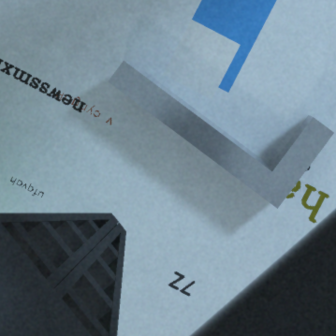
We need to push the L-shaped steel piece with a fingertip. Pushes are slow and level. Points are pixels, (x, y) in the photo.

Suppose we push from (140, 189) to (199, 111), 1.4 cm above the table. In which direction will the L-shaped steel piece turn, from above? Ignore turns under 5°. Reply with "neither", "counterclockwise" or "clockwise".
clockwise

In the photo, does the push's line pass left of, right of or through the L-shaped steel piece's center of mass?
Left of it

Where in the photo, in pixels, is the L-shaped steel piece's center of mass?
(226, 136)

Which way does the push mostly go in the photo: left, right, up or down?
up
